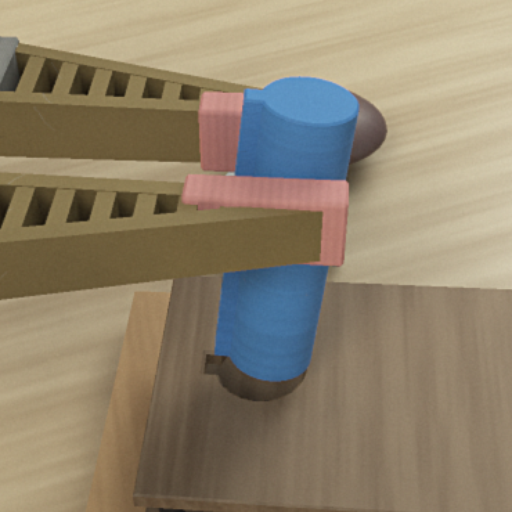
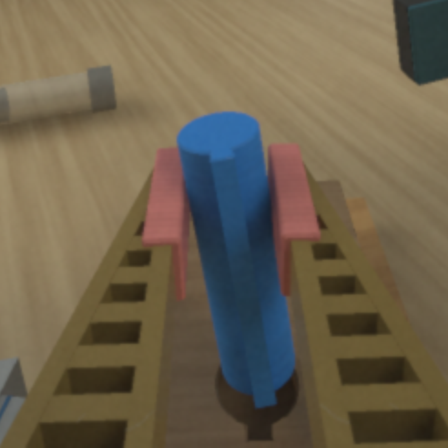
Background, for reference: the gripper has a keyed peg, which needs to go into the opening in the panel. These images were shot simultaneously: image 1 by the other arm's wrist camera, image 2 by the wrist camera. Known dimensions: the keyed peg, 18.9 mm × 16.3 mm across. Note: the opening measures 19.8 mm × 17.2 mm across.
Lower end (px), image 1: (269, 353)
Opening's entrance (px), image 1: (260, 364)
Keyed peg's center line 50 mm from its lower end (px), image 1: (304, 132)
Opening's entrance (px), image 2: (256, 382)
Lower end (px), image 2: (258, 361)
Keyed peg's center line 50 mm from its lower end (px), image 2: (222, 159)
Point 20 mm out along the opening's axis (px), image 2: (255, 316)
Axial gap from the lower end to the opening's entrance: 4.2 mm
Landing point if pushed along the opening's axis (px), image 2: (258, 374)
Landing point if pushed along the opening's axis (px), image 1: (269, 367)
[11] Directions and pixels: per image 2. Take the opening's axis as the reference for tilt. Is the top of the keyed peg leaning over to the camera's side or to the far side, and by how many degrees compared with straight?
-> To the far side, 6 degrees.
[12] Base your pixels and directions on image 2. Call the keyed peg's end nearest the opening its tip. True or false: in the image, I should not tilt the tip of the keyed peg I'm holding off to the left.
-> False
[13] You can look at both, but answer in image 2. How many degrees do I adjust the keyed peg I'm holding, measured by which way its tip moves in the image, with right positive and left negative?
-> -7°
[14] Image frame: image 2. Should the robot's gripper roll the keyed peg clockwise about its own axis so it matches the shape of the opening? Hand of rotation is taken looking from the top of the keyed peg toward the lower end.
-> Yes
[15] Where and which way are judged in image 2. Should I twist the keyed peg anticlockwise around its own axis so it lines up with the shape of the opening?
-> No
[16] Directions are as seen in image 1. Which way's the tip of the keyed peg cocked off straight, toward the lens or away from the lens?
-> Toward
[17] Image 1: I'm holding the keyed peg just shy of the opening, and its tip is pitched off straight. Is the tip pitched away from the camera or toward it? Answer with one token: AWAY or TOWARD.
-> TOWARD
